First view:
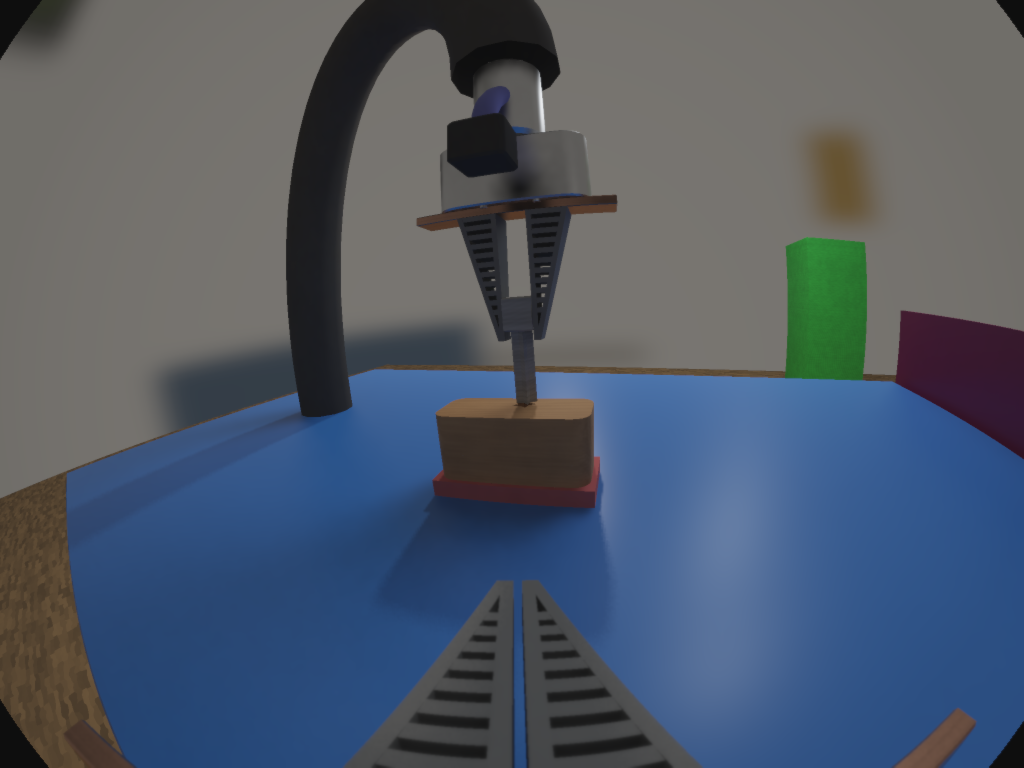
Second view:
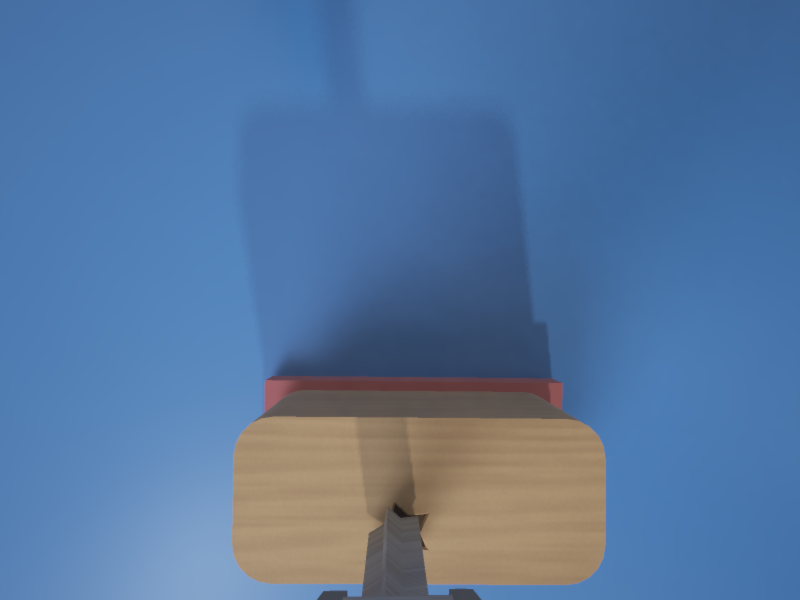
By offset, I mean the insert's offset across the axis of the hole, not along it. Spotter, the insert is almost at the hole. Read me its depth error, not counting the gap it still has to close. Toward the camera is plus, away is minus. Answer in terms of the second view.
+1 mm
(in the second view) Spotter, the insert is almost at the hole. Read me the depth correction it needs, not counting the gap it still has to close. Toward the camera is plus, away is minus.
-1 mm
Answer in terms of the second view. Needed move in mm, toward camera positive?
-1 mm
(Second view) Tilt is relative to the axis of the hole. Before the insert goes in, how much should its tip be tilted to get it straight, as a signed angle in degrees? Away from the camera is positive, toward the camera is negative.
-2°
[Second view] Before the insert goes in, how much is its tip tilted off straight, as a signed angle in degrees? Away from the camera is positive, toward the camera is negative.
+2°
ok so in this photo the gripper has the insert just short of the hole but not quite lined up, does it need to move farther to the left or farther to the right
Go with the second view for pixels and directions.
farther to the right
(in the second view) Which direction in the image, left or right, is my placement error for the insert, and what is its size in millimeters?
Left, 2 mm
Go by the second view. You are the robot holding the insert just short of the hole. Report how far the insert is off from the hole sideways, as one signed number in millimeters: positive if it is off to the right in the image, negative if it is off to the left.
-2 mm
